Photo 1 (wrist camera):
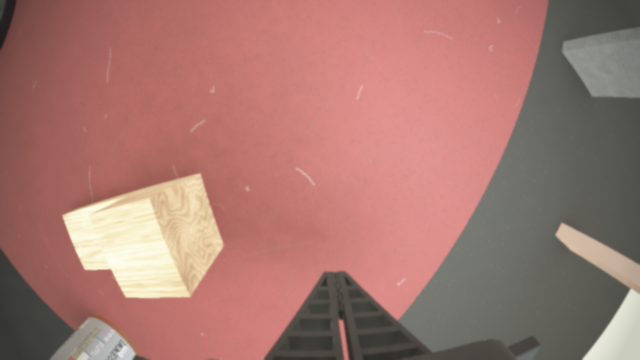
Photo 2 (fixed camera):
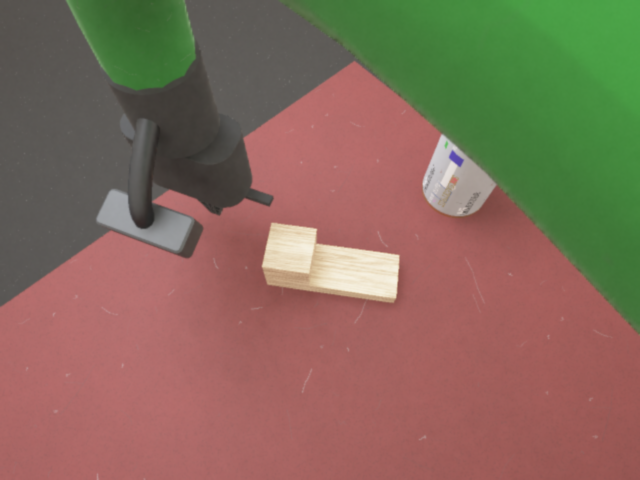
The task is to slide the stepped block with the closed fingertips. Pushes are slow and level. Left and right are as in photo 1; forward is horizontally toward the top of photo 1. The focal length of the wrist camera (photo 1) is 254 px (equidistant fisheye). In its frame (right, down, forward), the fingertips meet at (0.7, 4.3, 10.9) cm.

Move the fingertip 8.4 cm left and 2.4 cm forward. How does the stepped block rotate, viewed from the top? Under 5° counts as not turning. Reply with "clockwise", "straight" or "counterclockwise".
counterclockwise
